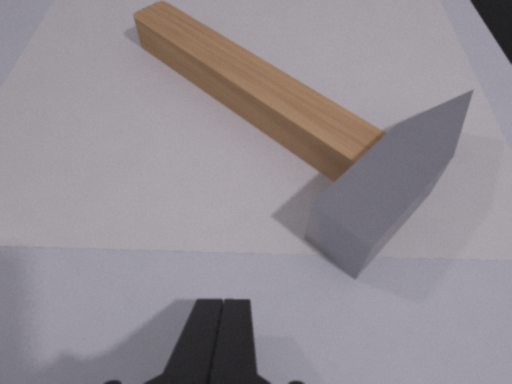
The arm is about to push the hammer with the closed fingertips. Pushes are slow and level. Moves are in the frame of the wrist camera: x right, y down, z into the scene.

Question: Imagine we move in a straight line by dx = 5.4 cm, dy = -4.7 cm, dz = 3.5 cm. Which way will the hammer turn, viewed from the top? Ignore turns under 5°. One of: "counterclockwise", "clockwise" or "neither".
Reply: neither

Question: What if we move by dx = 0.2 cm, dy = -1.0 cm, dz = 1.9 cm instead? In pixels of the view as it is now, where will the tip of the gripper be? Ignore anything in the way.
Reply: (232, 282)

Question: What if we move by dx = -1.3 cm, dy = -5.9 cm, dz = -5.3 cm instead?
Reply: (148, 140)

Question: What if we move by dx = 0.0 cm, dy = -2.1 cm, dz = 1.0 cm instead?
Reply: (225, 257)
